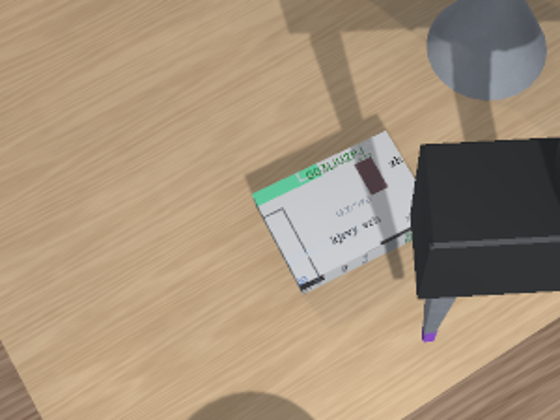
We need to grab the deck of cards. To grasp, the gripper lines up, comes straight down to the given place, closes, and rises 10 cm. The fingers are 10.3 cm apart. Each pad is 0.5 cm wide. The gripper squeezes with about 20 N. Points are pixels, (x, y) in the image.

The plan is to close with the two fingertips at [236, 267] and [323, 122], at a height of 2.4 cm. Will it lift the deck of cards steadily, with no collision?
No
